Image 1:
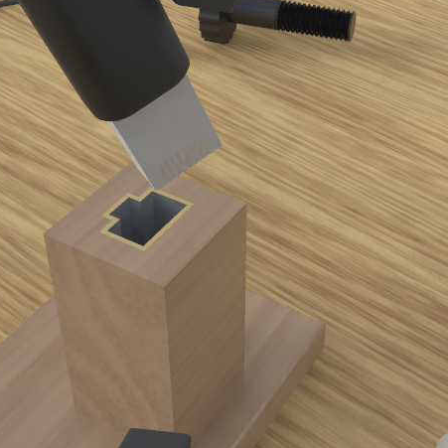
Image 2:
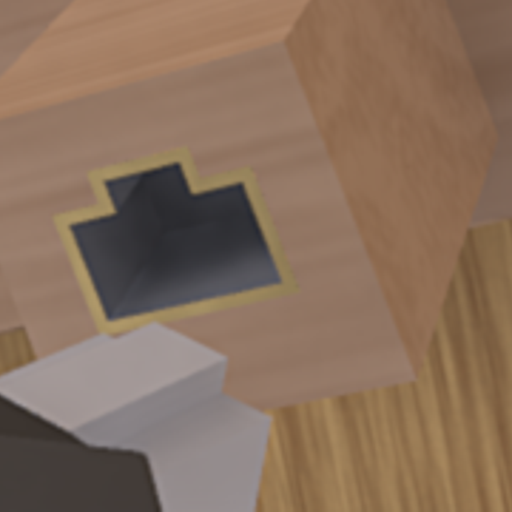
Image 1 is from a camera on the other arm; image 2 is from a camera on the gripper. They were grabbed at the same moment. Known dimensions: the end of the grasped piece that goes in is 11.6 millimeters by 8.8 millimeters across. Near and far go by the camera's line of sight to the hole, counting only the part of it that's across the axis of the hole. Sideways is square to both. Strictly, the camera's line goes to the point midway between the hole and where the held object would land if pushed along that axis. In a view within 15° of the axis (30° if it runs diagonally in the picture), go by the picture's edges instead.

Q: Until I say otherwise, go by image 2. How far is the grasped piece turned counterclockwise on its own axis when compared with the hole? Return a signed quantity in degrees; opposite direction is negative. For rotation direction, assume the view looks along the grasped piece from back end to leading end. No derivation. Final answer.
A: -29.5
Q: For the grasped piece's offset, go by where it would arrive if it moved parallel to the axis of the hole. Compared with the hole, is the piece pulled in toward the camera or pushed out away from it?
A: Pushed out
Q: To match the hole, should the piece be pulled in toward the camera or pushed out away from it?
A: Pulled in
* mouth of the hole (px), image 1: (147, 217)
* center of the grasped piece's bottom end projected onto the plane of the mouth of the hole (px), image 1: (183, 225)
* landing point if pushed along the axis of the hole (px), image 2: (226, 332)
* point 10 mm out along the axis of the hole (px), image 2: (133, 318)
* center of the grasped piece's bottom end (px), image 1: (180, 157)
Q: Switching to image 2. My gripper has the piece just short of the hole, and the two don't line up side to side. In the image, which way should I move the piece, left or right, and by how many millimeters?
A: Left, 5.1 mm
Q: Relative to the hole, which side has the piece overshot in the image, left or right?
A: Right
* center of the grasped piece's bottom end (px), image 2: (178, 424)
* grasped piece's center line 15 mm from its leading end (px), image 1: (136, 81)
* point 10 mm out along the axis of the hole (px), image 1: (143, 165)
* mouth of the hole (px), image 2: (173, 253)
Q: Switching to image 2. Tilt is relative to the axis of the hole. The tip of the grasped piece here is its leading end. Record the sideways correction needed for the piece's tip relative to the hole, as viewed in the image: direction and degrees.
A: Left, 21.5°
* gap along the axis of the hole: 12.8 mm
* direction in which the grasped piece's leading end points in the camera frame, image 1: [0.31, 0.61, 0.73]
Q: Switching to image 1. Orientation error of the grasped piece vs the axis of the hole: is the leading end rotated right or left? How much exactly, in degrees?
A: 20.9° right
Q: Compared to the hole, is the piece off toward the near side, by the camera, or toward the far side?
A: Toward the near side, 2.4 mm.
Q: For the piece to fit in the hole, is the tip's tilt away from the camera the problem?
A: Yes
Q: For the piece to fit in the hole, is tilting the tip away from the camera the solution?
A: No
